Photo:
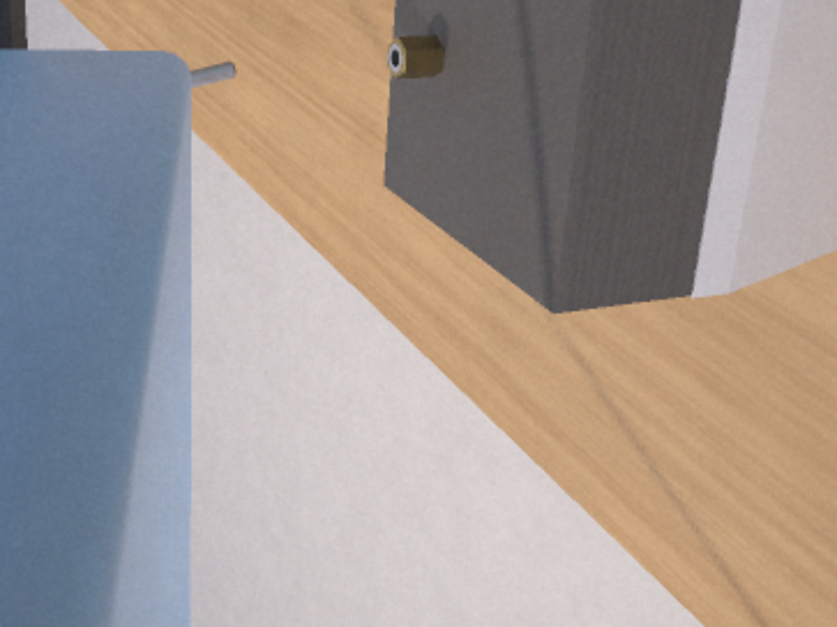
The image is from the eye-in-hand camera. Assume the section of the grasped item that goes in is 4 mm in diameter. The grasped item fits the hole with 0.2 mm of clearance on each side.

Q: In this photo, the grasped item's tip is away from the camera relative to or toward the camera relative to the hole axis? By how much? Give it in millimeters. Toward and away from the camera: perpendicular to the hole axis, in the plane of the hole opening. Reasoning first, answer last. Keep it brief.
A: Tip at (234, 68), hole at (395, 58)
Gap along the axis ≈ 41.2 mm
Pushed straight in, it lands at (397, 60)
Its miss has a component of 1.6 px toward the camera
Scale that way ≈ 1.9 px/mm
Offset = 1.6 / 1.9 = 0.8 mm
So: toward, 0.8 mm

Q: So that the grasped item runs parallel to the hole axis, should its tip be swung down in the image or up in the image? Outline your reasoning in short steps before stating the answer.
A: Tip at (234, 68)
10 mm back along its center line: (193, 79)
If it were straight, that would be at (192, 70)
The difference has a component of 8.4 px down in the image
At about 4.37 px/mm, that's 8.4 / 4.37 = 1.9 mm
Its rear end leans asin(1.9 / 10) = 11° that way, so its tip points up in the image
So: down
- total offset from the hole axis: 1.1 mm
